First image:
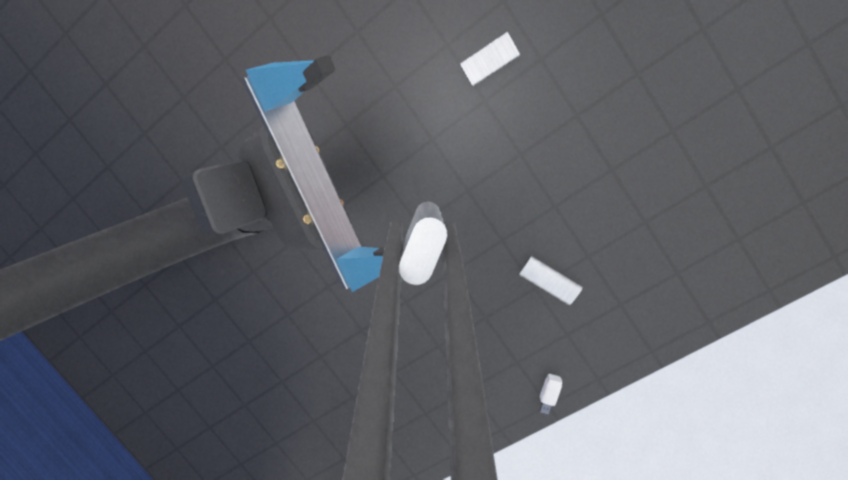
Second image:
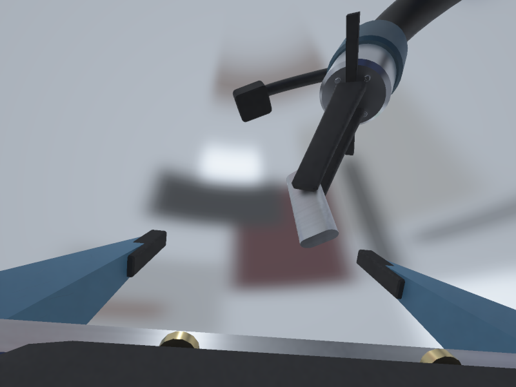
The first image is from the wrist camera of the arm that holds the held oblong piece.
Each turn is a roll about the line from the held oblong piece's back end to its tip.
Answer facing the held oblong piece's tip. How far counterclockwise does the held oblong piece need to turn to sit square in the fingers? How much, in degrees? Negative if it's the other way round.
-21

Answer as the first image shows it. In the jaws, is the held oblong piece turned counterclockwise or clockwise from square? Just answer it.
clockwise

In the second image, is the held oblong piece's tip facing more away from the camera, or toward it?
toward

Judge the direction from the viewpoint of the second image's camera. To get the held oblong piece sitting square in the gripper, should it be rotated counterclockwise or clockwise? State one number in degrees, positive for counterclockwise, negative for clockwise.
-21

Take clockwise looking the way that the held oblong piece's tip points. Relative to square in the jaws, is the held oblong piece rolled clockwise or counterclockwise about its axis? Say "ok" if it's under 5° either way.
clockwise
